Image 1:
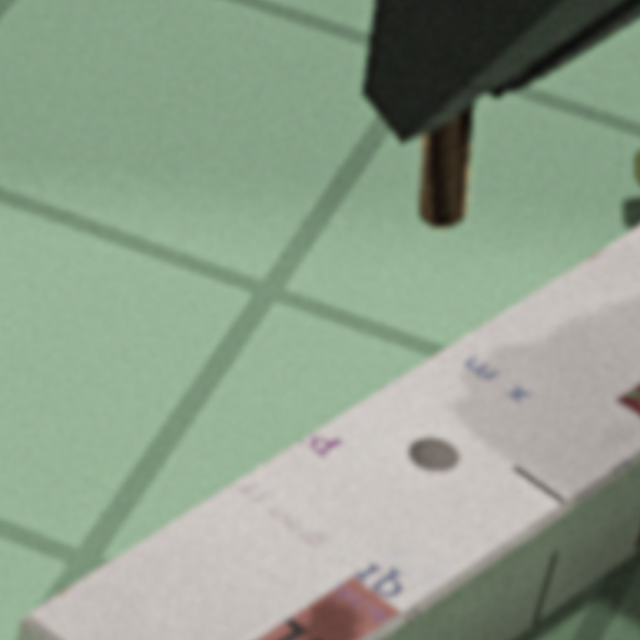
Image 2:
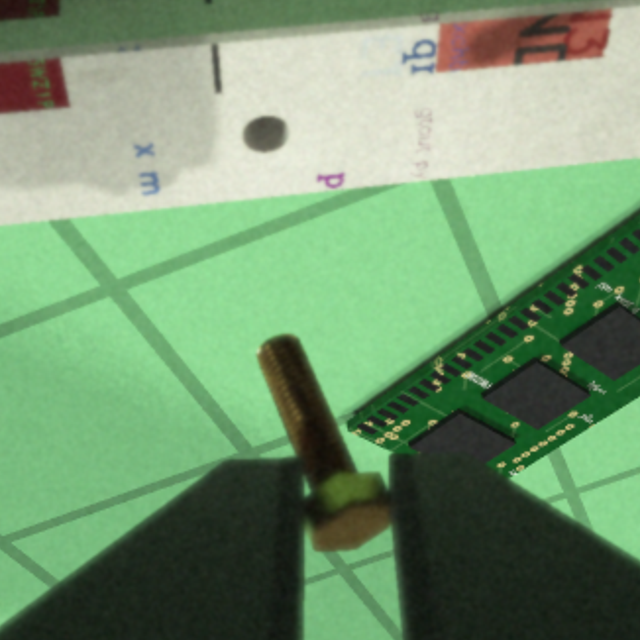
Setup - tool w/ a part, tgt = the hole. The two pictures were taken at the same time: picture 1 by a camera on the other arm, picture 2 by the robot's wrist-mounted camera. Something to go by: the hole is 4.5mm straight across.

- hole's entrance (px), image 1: (433, 454)
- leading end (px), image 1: (442, 213)
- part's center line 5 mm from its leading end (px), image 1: (445, 168)
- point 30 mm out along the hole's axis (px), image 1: (505, 165)
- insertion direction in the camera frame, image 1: [-0.03, 0.64, 0.76]
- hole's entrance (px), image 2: (266, 134)
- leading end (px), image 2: (278, 348)
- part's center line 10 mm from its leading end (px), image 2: (318, 443)
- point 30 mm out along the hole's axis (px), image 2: (313, 390)
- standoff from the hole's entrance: 21.0 mm
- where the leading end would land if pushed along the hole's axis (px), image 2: (250, 181)
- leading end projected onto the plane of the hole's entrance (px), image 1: (396, 410)
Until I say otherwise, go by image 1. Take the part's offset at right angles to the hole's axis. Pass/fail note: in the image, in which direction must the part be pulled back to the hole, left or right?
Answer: Right
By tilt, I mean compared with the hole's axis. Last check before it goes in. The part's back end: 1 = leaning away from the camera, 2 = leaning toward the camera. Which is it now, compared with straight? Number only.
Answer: 2
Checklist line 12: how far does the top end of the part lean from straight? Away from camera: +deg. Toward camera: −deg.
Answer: -8.9°
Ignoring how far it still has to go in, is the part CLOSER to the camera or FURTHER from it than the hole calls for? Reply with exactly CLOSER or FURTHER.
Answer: FURTHER
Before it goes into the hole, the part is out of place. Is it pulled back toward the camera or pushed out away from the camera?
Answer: Pushed out
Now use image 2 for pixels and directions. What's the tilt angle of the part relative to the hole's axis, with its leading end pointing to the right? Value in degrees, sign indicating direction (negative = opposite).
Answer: -10.9
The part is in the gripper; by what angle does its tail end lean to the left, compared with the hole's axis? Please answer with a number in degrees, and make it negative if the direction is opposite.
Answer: -10.9
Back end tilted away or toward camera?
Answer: away
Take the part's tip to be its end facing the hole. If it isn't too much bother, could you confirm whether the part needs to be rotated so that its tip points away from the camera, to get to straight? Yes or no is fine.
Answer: Yes
